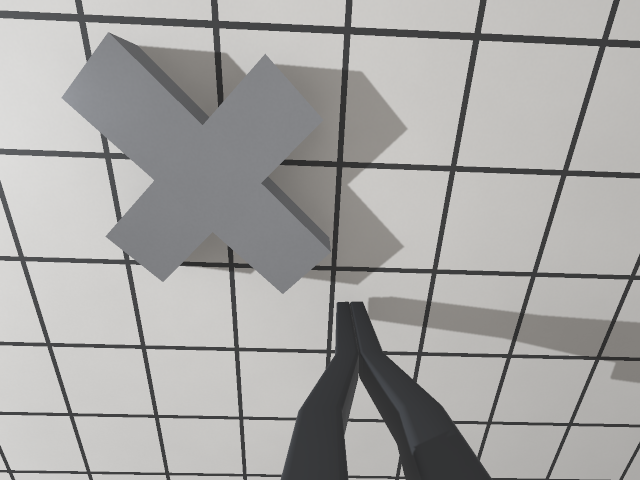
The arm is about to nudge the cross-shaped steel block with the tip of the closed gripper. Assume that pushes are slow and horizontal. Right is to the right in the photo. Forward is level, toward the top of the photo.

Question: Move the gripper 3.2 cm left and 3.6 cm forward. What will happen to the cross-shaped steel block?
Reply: It slides along with almost no turn.
